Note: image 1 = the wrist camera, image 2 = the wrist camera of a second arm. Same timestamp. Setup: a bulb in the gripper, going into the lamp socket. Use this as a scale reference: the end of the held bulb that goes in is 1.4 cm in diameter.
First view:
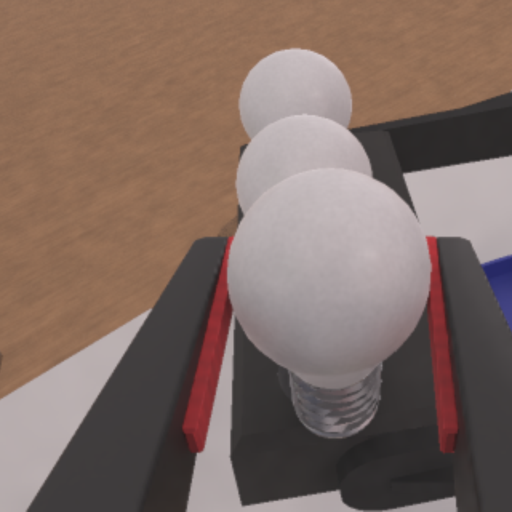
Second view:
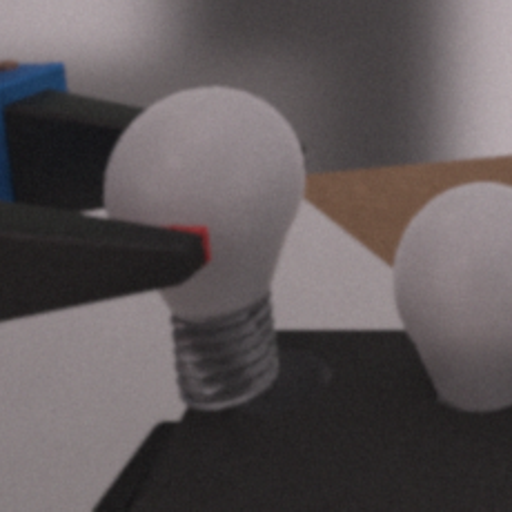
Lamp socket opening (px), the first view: (324, 367)
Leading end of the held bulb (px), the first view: (336, 397)
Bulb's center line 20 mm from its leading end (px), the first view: (332, 317)
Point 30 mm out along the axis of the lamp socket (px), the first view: (312, 230)
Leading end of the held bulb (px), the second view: (229, 382)
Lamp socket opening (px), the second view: (276, 380)
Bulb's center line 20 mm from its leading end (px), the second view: (215, 250)
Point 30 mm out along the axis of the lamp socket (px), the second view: (272, 181)
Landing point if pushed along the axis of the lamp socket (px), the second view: (229, 385)
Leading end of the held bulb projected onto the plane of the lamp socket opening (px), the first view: (337, 399)
